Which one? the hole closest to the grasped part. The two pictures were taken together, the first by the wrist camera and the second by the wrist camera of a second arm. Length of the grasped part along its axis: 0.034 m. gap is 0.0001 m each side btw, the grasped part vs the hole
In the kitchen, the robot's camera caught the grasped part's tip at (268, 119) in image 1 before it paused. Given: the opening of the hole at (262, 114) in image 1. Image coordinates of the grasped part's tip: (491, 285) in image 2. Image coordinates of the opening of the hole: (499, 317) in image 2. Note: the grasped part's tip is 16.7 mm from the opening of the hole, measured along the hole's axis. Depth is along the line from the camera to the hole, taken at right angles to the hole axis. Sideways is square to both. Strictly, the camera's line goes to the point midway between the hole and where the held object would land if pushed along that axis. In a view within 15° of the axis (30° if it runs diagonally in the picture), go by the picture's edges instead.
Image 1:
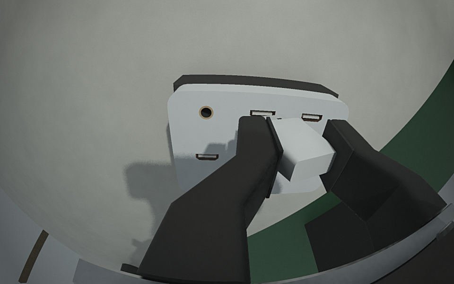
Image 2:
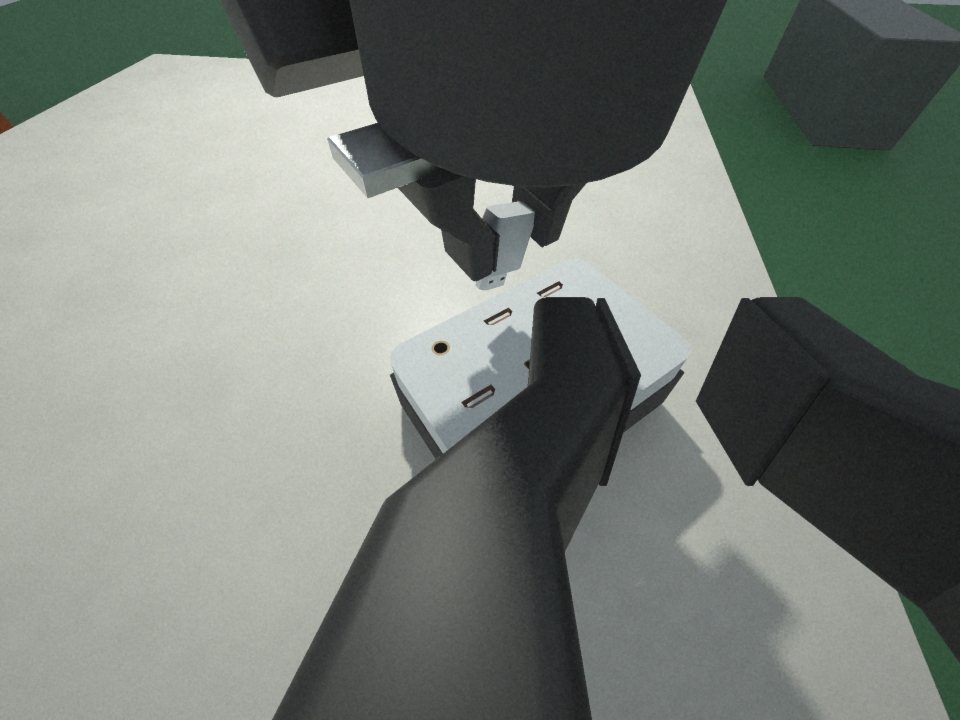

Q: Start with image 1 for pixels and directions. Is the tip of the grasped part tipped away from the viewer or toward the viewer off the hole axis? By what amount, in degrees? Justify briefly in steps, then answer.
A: Tip at (268, 119)
30 mm back along its center line: (307, 159)
If it were straight, that would be at (288, 160)
The difference has a component of 9.6 px away from the viewer
At about 2.23 px/mm, that's 9.6 / 2.23 = 4.3 mm
Its rear end leans asin(4.3 / 30) = 8° that way, so its tip points toward the viewer
Final answer: 8 degrees toward
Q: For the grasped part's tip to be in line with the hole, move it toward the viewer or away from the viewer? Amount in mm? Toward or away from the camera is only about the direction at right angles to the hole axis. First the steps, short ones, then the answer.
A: Image 1: tip at (268, 119), hole at (262, 114)
Image 2: tip at (491, 285), hole at (499, 317)
Let g be the gap along the axis, d the offset away from image 1's camera, and s the offset to the right in image 1
s ≈ 1.4 mm
In image 1 it looks 3.3 mm out along the axis: 0.44 g + 0.9 d - 0.01 s = 3.3
In image 2 it looks 13.3 mm out along the axis: 0.67 g - 0.26 d + 0.7 s = 13.3
Solving: g = 16.7 mm, d = -4.5 mm
Final answer: 4.5 mm away
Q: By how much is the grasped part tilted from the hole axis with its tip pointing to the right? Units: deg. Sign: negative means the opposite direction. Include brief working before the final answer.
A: Tip at (268, 119)
30 mm back along its center line: (307, 159)
If it were straight, that would be at (288, 160)
The difference has a component of 18.5 px to the right
At about 3.06 px/mm, that's 18.5 / 3.06 = 6.0 mm
Its rear end leans asin(6.0 / 30) = 12° that way, so its tip points to the left
Final answer: -12
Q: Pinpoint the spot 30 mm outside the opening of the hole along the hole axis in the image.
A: (276, 144)
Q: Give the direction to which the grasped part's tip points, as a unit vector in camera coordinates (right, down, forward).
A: [-0.25, -0.52, 0.81]
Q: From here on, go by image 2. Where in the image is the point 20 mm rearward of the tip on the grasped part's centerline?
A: (502, 243)
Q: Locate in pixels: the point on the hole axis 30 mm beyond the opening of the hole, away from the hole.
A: (500, 265)
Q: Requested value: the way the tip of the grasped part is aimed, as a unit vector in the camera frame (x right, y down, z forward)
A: [-0.21, 0.68, 0.70]
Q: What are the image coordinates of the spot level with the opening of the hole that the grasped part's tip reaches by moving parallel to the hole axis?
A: (491, 312)
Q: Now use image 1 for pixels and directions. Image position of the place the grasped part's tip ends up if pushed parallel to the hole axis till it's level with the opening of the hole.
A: (261, 106)
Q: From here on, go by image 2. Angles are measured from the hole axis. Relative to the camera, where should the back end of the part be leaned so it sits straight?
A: Toward the camera
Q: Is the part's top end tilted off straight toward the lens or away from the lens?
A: Away from the lens, 8 degrees.
